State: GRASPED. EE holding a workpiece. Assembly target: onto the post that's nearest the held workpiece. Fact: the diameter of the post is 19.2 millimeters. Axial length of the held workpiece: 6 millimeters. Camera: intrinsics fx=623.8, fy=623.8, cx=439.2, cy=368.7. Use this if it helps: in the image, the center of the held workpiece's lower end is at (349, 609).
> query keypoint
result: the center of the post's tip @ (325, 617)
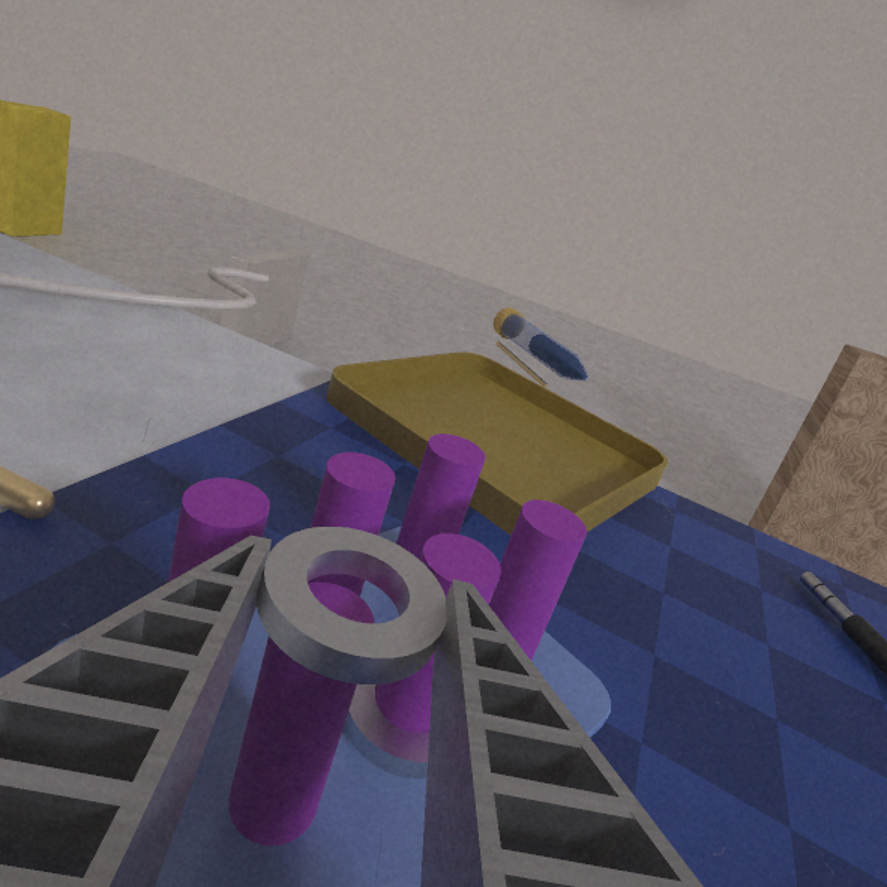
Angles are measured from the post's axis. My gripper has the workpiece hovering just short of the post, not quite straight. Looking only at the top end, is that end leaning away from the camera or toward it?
Away from the camera.
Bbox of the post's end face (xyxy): [274, 582, 374, 657]
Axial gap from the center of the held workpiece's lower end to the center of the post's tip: 3 mm
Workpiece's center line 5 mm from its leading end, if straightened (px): (355, 588)
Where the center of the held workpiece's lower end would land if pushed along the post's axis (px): (346, 622)
